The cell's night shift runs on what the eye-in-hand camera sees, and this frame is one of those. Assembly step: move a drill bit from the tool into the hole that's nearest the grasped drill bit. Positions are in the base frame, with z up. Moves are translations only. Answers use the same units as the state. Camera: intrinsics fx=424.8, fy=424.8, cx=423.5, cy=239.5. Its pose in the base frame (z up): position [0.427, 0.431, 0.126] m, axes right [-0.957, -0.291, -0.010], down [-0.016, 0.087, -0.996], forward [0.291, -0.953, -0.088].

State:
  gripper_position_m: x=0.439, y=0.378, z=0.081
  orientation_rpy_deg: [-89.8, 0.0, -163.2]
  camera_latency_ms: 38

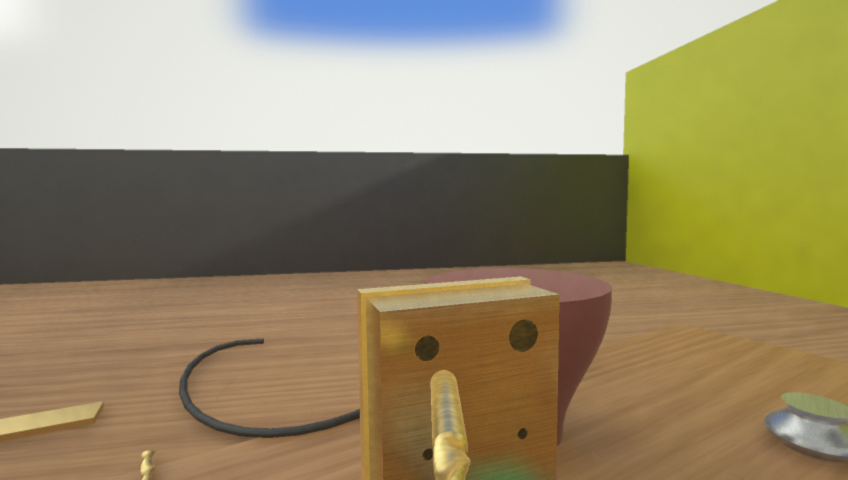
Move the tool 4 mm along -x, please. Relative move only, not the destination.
x=-0.004, y=0.000, z=0.000
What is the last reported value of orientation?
[-89.8, 0.0, -163.2]
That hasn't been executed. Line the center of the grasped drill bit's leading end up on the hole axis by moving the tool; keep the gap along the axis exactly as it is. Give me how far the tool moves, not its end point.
x=-0.001, y=-0.001, z=0.003
